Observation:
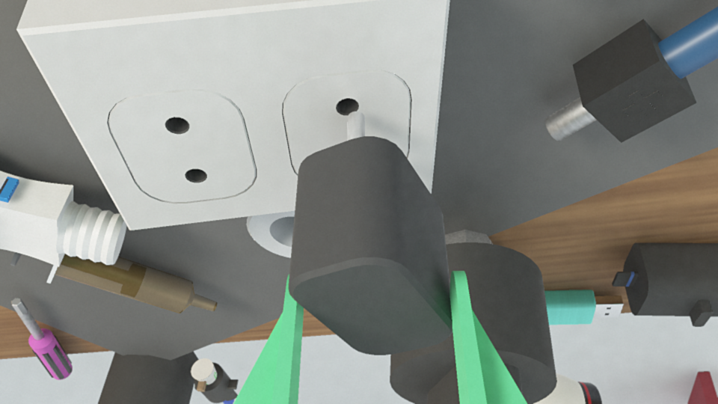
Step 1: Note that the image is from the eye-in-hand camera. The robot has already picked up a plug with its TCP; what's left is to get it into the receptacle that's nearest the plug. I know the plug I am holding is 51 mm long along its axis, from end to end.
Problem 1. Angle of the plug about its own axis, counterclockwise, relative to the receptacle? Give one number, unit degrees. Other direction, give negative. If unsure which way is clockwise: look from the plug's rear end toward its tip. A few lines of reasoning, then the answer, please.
Across its tip, its midline runs from (365, 142) to (380, 137)
Matched to the receptacle, that would run from (365, 140) to (380, 139)
So it's rolled about 25° counterclockwise
Answer: 25
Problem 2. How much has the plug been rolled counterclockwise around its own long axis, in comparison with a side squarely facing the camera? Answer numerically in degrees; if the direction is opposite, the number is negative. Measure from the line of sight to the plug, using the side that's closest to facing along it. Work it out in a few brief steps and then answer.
Across its tip, its midline runs from (365, 142) to (380, 137)
Square to the camera, that would run from (365, 140) to (380, 139)
So it's rolled about 26° counterclockwise
Answer: 26
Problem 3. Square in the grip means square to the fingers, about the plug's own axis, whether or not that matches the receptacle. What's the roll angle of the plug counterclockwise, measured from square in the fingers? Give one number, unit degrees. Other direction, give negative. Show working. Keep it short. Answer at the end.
Across its tip, its midline runs from (365, 142) to (380, 137)
Square in the fingers, that would run from (365, 140) to (380, 139)
So it's rolled about 25° counterclockwise
Answer: 25
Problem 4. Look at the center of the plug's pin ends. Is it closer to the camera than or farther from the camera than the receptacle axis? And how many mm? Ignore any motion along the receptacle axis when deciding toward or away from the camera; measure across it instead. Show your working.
Tip at (372, 140), receptacle at (349, 133)
Gap along the axis ≈ 2.5 mm
Pushed straight in, it lands at (371, 133)
Its miss has a component of 3.7 px farther from the camera
Scale that way ≈ 2.67 px/mm
Offset = 3.7 / 2.67 = 1.4 mm
Answer: farther, 1.4 mm
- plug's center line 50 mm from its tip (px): (375, 309)
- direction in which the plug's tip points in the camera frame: [0.00, -0.78, 0.62]
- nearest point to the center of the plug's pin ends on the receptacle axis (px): (350, 140)
